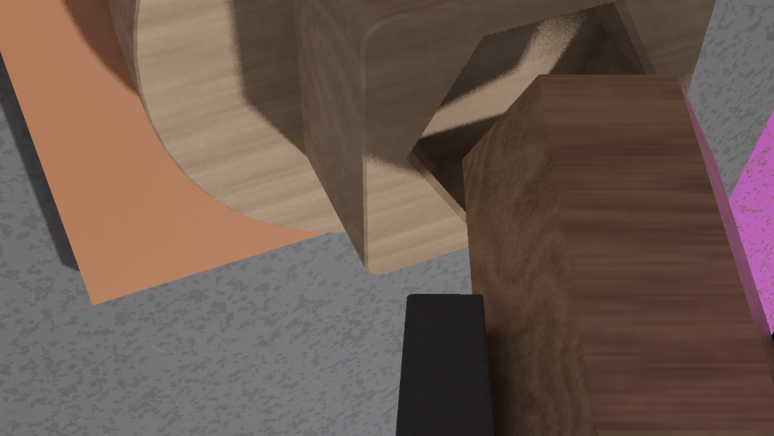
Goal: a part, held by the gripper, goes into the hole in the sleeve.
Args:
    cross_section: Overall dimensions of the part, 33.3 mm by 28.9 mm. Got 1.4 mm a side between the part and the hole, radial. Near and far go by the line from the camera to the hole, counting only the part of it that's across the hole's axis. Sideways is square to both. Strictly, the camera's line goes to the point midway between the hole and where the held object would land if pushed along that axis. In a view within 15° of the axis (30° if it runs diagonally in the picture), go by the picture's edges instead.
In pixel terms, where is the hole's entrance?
(538, 119)
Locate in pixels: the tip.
(587, 153)
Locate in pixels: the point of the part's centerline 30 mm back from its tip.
(624, 342)
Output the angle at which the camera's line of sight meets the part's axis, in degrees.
45°
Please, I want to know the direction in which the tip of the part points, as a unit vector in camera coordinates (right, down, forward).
[0.00, -0.74, 0.67]
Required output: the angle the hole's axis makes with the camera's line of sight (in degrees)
52°
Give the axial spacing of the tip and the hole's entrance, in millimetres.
7 mm
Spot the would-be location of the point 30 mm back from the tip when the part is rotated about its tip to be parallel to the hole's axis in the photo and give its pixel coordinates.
(724, 325)
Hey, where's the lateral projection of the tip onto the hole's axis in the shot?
(565, 154)
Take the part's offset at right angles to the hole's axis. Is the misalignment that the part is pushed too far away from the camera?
Yes
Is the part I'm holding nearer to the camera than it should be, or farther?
It's farther than it should be.
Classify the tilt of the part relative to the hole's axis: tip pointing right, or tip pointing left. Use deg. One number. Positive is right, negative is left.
19
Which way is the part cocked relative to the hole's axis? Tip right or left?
Right
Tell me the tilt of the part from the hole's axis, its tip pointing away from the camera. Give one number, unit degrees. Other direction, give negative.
13
